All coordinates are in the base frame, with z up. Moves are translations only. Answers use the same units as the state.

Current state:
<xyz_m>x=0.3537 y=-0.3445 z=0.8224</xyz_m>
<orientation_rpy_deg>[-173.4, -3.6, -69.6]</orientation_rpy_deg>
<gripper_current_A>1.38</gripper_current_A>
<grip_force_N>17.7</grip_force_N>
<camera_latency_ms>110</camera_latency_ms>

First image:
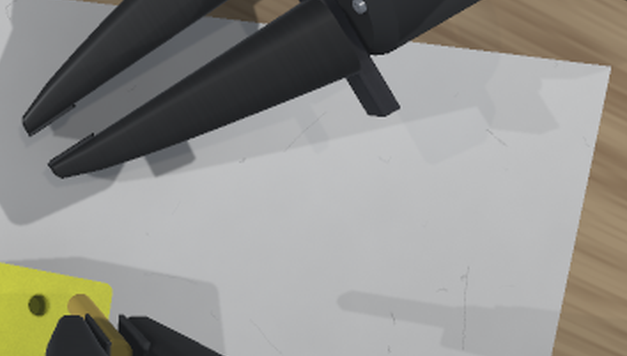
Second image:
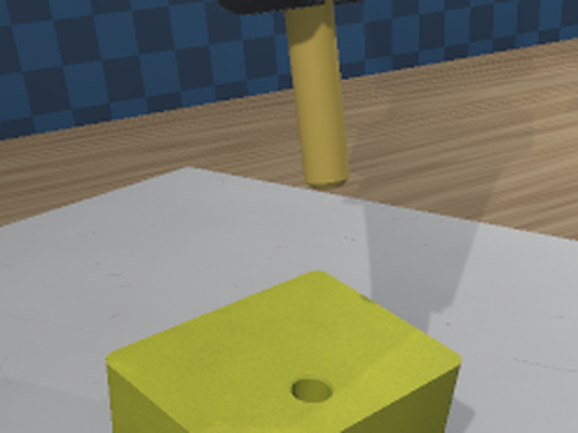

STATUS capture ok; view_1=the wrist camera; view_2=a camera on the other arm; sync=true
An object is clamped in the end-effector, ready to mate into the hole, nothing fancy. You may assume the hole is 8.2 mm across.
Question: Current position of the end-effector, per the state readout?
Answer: x=0.3537 y=-0.3445 z=0.8224

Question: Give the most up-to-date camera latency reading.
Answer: 110 ms

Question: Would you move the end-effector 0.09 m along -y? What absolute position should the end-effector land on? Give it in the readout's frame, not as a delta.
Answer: x=0.3537 y=-0.4345 z=0.8224
